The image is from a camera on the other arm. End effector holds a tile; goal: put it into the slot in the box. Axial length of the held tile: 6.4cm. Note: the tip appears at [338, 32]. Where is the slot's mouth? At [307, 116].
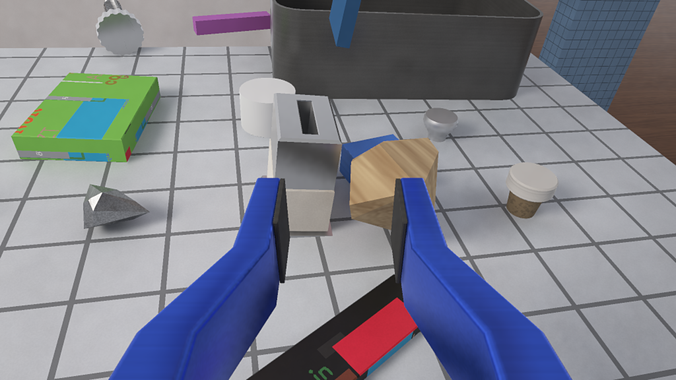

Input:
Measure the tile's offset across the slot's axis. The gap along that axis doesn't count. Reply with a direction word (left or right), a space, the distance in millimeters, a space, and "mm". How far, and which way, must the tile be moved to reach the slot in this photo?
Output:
left 9.8 mm

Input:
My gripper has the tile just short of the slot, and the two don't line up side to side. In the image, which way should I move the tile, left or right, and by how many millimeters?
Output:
Left, 9.8 mm

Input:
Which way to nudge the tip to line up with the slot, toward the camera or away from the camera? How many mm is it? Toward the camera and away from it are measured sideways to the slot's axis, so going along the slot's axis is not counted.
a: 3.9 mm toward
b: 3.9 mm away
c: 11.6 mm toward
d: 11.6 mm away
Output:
a

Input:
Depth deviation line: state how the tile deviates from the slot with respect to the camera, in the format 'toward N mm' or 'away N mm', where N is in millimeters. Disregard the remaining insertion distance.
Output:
away 3.9 mm

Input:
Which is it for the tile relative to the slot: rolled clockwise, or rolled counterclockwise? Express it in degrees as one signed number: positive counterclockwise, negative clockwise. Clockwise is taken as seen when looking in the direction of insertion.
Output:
-2

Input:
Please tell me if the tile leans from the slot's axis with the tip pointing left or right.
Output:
Left

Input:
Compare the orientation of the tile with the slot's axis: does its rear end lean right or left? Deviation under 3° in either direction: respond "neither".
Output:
Right

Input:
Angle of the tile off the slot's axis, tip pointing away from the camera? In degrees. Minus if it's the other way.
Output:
+2

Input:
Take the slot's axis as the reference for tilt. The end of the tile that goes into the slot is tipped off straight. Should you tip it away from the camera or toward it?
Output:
toward

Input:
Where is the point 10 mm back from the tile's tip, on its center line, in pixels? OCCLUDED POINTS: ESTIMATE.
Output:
[343, 12]

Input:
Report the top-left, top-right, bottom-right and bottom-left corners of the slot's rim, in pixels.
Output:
[297, 100], [311, 101], [318, 134], [302, 133]

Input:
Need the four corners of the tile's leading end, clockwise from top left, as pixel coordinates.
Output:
[329, 18], [340, 20], [349, 48], [336, 46]

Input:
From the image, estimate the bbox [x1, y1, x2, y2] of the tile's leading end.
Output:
[329, 18, 349, 48]

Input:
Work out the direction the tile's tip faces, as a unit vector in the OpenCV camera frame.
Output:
[-0.22, 0.75, 0.62]

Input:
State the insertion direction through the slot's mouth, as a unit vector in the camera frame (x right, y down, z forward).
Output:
[-0.15, 0.78, 0.60]

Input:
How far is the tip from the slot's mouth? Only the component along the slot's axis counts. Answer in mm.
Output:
44.8 mm

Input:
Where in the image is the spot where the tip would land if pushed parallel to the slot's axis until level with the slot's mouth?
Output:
[326, 115]

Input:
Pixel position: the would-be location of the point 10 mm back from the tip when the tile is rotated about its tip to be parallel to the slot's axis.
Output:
[341, 11]
